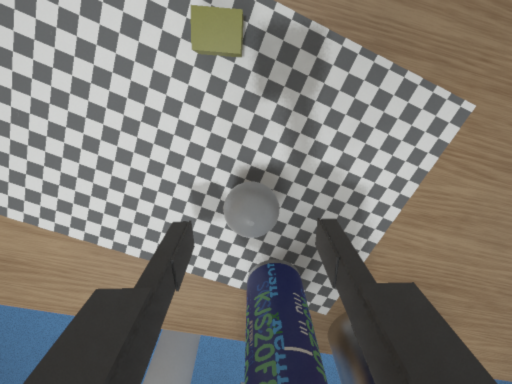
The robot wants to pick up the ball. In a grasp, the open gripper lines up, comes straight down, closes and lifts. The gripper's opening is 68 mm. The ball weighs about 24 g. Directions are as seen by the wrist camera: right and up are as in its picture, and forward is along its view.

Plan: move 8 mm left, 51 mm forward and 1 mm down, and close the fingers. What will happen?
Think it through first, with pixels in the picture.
Open fingertips: (200, 224) and (289, 222)
Their height above the table: 26 mm
Way in: clear.
The fingers overlap it by 17 mm from their tips.
Width at the pads: 40 mm
Once gripped, the pads press on it about 10° from head-on.
Weight: about 24 g
Center of mass: (251, 209), 9 mm horizontally from the middle of where it's gripped
The pads can hold that.
Answer: It's held firmly, and lifts cleanly.
